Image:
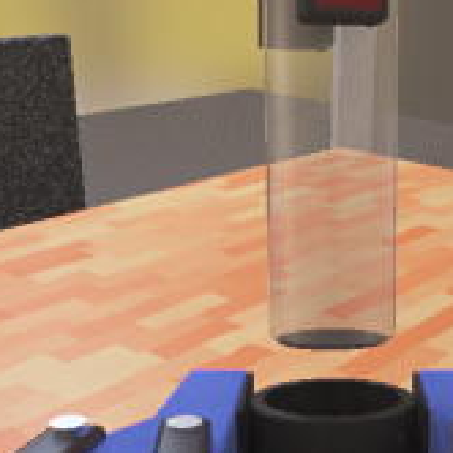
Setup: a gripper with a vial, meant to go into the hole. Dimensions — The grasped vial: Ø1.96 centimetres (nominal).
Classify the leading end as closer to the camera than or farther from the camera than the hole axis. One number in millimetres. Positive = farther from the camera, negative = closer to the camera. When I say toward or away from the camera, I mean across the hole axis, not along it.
0.0

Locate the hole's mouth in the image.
(332, 397)

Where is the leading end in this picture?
(332, 339)

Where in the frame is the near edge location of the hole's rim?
(332, 416)

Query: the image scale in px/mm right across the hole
6.4

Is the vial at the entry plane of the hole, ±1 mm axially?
No

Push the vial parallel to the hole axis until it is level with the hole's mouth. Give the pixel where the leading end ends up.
(332, 397)
